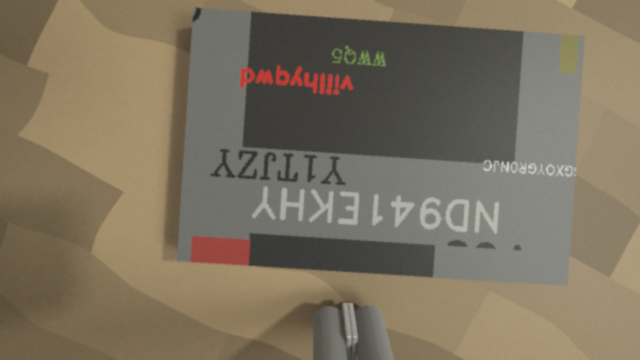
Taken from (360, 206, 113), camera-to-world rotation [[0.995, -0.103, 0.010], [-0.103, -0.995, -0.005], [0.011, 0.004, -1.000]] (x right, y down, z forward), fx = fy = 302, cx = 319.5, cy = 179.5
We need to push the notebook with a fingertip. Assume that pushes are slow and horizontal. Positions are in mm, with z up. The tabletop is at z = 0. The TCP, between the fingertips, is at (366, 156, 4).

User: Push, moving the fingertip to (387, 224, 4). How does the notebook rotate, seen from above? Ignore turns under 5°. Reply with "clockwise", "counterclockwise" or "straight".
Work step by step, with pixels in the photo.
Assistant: The push goes from (347, 316) to (385, 122).
In the photo, it goes mostly up.
The center of mass is at (378, 149).
The push's line passes through the center of mass.
Pushing up, through the center of mass, slides it with almost no turn.
Answer: straight

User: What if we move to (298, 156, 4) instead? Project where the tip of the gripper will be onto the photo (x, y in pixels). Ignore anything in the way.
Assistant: (158, 336)

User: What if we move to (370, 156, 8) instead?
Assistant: (359, 319)

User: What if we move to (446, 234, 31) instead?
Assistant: (618, 46)

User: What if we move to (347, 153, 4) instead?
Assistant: (294, 329)
